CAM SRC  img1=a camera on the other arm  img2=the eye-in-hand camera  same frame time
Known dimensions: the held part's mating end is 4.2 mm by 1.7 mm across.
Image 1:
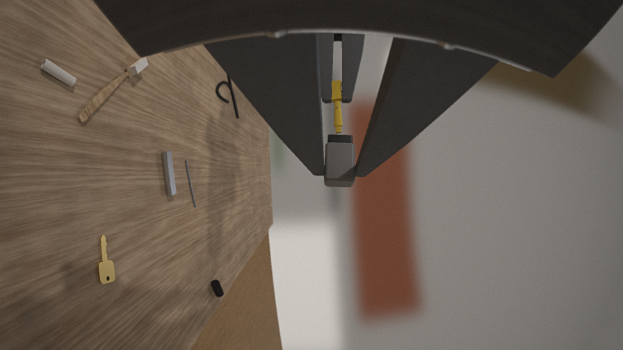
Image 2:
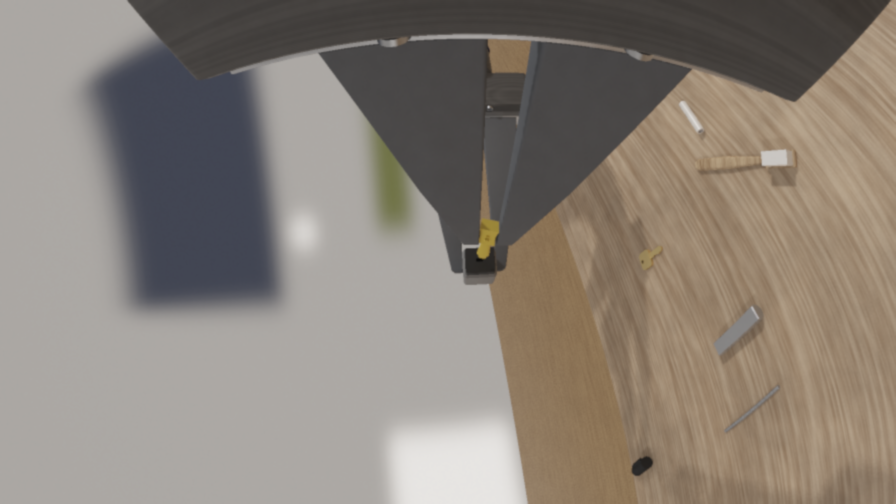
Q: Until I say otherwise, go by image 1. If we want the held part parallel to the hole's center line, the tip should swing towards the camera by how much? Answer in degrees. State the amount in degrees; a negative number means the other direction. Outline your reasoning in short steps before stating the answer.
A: Tip at (338, 132)
30 mm back along its center line: (337, 99)
If it were straight, that would be at (338, 100)
The difference has a component of 0.8 px closer to the camera
At about 0.73 px/mm, that's 0.8 / 0.73 = 1.1 mm
Its rear end leans asin(1.1 / 30) = 2° that way, so its tip points farther from the camera
Final answer: 2

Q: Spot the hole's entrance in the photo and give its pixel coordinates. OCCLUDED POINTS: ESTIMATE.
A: (339, 139)

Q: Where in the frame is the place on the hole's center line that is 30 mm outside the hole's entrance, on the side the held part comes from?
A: (340, 105)

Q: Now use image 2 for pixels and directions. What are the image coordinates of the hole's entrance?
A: (479, 259)

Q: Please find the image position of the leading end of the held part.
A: (482, 256)

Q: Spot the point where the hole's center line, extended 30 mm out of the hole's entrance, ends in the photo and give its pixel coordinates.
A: (481, 245)

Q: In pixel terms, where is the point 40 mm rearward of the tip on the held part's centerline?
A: (488, 231)

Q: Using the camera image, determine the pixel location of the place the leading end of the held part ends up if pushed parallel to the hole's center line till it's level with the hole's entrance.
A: (481, 259)

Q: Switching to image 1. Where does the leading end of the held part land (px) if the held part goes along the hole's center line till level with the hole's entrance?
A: (338, 138)
